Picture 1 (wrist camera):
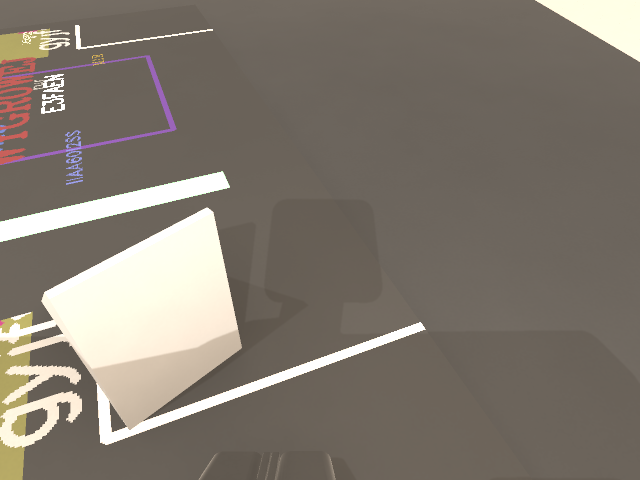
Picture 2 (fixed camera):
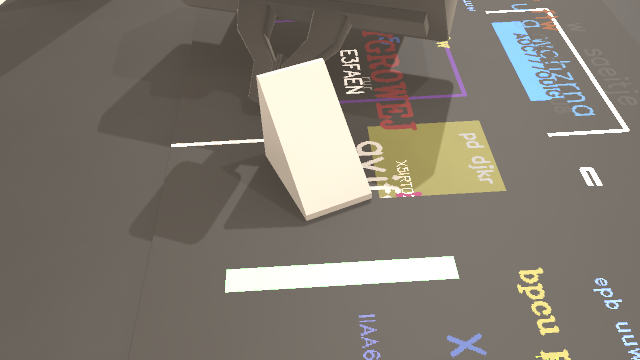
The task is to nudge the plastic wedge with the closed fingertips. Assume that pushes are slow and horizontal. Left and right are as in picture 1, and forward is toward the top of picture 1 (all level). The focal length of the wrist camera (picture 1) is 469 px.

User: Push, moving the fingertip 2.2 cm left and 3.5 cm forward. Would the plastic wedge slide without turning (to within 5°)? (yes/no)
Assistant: no
